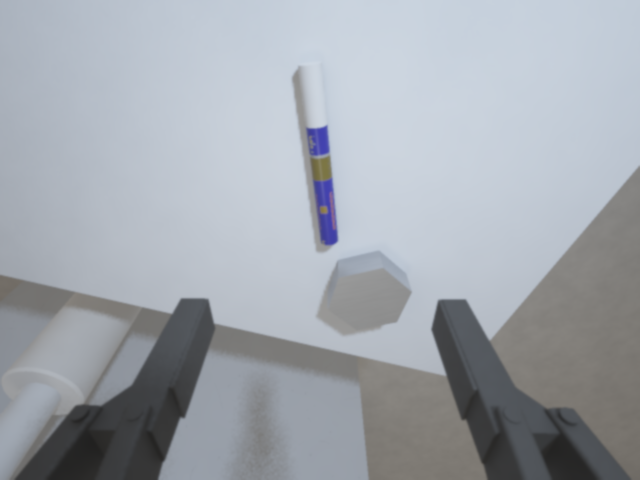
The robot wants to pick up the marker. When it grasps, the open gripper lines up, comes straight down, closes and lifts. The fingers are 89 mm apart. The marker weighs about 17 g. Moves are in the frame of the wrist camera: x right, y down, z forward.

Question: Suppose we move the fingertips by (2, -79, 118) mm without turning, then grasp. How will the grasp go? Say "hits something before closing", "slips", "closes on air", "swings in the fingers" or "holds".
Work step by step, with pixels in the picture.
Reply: Open fingertips: (264, 172) and (385, 173)
Their height above the table: 23 mm
Way in: clear.
Between the pads: nothing. They close 7 mm short of it.
Answer: closes on air

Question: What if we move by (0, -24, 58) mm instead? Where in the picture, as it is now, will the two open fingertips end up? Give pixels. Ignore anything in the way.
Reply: (243, 249) and (401, 250)

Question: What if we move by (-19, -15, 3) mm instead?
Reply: (168, 276) and (384, 276)

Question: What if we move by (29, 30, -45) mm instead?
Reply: (267, 453) and (589, 455)

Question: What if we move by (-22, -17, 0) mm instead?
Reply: (158, 271) and (380, 272)

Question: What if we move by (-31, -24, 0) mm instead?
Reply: (136, 253) and (357, 253)

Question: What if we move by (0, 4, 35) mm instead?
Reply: (233, 307) and (411, 307)

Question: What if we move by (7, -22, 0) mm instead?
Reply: (231, 258) and (452, 258)
